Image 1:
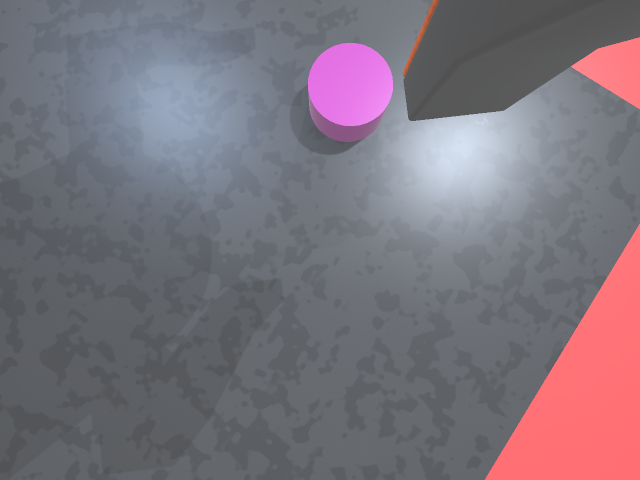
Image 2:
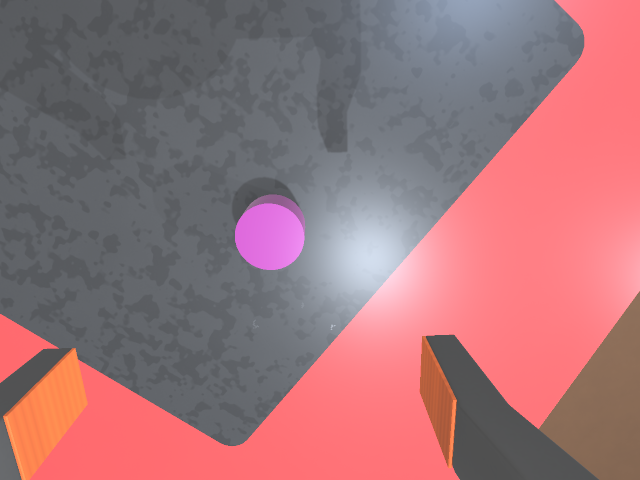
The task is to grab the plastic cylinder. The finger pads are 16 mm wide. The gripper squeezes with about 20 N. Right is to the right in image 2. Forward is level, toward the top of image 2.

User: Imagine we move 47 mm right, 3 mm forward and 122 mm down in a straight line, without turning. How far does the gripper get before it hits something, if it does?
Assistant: About 104 mm
